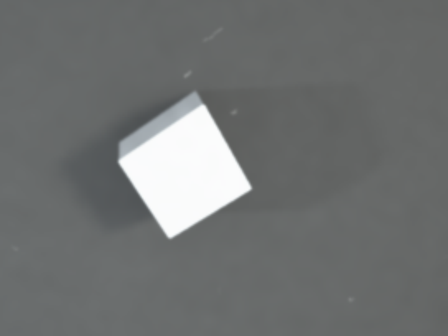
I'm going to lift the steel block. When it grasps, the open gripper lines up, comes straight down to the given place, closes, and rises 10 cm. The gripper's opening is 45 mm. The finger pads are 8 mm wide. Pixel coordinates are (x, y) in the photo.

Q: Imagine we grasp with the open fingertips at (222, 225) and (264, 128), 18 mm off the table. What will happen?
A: It slips out as the fingers close.
